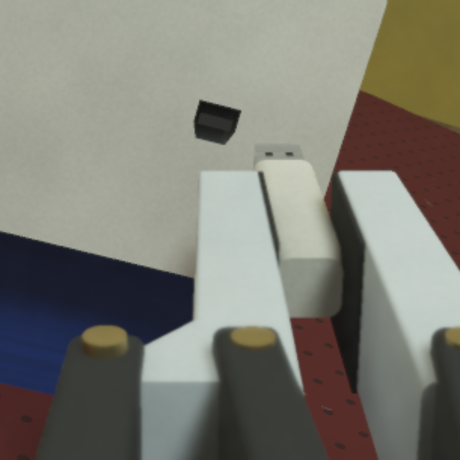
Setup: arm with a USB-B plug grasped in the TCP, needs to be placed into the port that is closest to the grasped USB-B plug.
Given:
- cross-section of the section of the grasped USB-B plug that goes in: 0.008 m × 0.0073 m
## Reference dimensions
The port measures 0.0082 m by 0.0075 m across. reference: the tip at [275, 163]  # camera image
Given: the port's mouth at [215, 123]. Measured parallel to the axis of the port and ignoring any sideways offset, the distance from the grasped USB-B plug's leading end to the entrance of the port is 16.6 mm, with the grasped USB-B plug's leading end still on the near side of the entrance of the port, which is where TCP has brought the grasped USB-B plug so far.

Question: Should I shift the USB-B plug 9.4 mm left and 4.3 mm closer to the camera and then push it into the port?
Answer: No. Twist the USB-B plug 15 degrees clockwise, as seen from its rear end. Then make that move, and push it straight in.

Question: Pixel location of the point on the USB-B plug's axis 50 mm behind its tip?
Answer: [307, 281]

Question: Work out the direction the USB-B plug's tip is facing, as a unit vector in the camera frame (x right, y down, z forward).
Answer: [-0.01, -0.29, 0.96]

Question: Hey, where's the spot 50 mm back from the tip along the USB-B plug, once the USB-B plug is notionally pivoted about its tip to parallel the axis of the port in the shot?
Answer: [307, 281]

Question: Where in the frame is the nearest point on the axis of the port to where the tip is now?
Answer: [219, 151]

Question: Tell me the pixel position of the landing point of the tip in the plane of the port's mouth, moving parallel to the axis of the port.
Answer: [268, 134]
